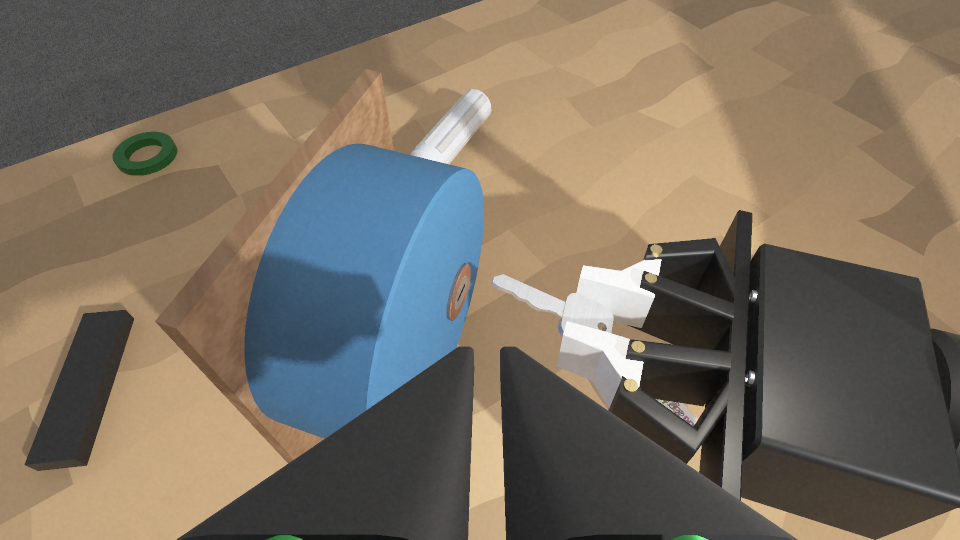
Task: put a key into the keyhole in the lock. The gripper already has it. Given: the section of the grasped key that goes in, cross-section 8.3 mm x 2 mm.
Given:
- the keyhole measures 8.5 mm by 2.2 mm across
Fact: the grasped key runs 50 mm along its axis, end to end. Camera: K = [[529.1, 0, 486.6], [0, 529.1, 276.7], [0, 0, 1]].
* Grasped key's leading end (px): (492, 280)
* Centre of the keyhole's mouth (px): (461, 292)
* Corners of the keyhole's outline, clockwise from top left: (464, 283), (464, 286), (457, 302), (457, 299)
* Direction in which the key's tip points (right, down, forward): [-0.91, -0.40, -0.11]
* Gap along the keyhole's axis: 0.0132 m
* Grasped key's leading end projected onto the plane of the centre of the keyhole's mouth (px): (459, 271)

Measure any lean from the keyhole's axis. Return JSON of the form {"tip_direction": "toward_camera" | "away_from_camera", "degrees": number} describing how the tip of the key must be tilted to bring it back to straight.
{"tip_direction": "away_from_camera", "degrees": 17}

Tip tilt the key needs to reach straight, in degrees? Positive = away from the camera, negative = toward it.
+17°

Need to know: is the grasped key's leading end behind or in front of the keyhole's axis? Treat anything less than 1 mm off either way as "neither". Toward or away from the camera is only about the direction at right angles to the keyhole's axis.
In front

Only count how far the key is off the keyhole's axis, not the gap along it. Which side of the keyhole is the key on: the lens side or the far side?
the lens side

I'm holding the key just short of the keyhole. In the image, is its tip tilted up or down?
Up

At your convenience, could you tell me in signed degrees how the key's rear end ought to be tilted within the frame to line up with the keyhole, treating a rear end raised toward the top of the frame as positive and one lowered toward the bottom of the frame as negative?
+8°
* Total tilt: 19°
